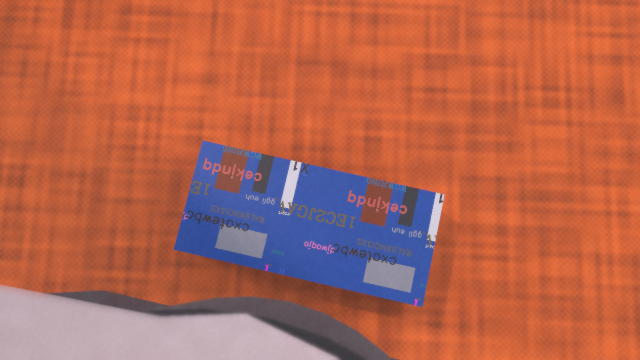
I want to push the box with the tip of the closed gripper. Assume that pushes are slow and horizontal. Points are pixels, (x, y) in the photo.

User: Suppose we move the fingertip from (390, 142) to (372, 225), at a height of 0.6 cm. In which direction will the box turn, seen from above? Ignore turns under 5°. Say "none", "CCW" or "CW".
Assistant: CW
